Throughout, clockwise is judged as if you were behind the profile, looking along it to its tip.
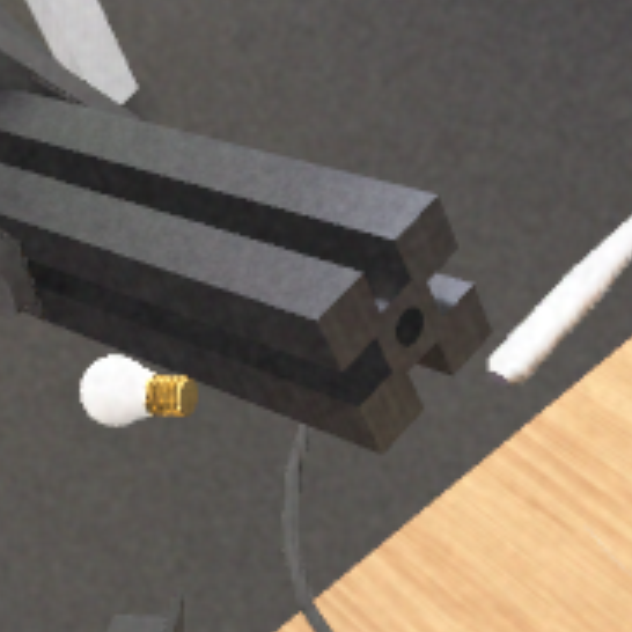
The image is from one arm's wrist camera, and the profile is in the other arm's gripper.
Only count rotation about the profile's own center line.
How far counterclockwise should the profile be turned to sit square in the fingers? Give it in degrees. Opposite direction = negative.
4
